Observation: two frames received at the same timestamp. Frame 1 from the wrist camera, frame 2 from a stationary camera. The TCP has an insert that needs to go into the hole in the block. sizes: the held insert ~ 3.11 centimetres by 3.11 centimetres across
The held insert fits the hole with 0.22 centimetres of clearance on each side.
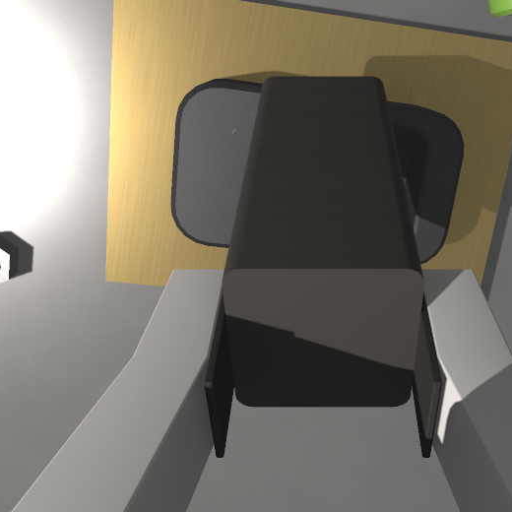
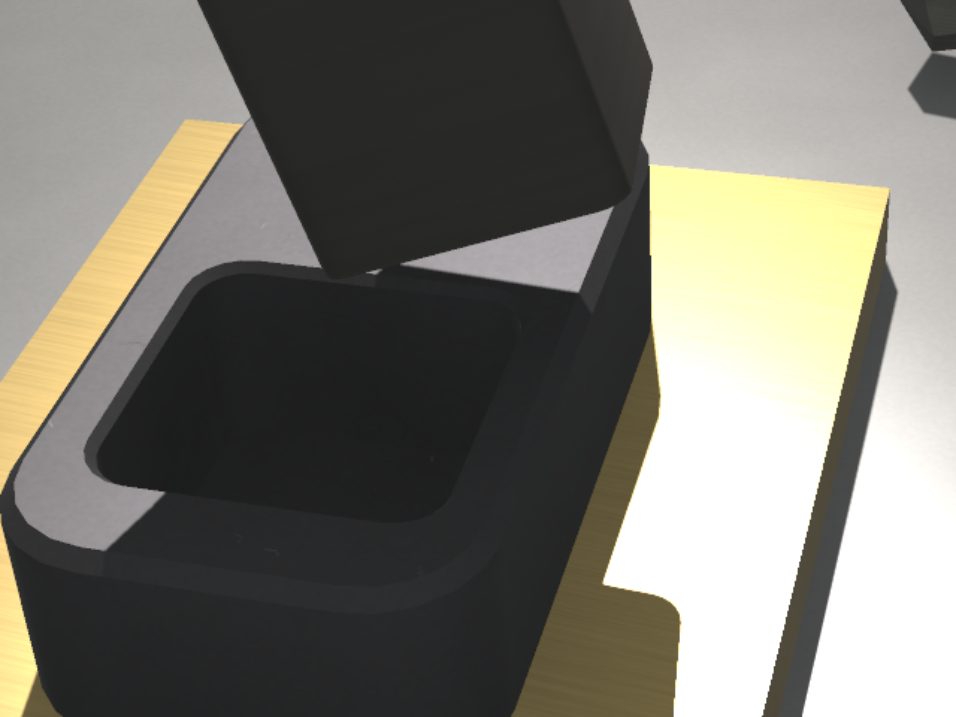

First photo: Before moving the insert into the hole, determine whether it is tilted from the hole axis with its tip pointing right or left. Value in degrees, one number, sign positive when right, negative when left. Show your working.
Tip at (323, 133)
50 mm back along its center line: (323, 238)
If it were straight, that would be at (343, 164)
The difference has a component of 18.4 px left
At about 5.01 px/mm, that's 18.4 / 5.01 = 3.7 mm
Its rear end leans asin(3.7 / 50) = 4° that way, so its tip points right
=> 4
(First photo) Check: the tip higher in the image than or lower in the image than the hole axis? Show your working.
Tip at (323, 133), hole at (364, 184)
Gap along the axis ≈ 16.8 mm
Pushed straight in, it lands at (318, 126)
Its miss has a component of 57.7 px up in the image
Scale that way ≈ 3.38 px/mm
Offset = 57.7 / 3.38 = 17.1 mm
=> higher
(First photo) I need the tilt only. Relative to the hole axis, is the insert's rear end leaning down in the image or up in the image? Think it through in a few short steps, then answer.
Tip at (323, 133)
50 mm back along its center line: (323, 238)
If it were straight, that would be at (343, 164)
The difference has a component of 76.5 px down in the image
At about 4.94 px/mm, that's 76.5 / 4.94 = 15.5 mm
Its rear end leans asin(15.5 / 50) = 18° that way, so its tip points up in the image
=> down
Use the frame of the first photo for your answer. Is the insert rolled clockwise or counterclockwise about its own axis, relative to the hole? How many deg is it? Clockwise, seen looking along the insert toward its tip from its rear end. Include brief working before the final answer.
Across its tip, its midline runs from (264, 133) to (381, 133)
Matched to the hole, that would run from (265, 125) to (380, 141)
So it's rolled about 9° counterclockwise
=> 9 deg counterclockwise
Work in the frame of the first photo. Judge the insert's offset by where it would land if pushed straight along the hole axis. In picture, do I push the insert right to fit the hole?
Yes
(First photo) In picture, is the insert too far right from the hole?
No
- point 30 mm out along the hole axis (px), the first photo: (380, 206)
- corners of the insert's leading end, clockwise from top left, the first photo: (261, 76), (384, 76), (378, 185), (268, 185)
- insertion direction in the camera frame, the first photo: [-0.08, -0.33, 0.94]
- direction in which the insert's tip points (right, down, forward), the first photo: [0.00, -0.61, 0.80]
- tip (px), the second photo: (493, 165)
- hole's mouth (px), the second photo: (313, 381)
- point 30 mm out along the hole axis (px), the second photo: (279, 121)
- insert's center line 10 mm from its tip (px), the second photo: (456, 77)
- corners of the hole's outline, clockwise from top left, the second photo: (210, 260), (532, 297), (434, 522), (77, 472)
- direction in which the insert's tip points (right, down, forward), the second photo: [0.35, 0.81, 0.47]
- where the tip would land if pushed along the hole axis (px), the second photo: (502, 304)
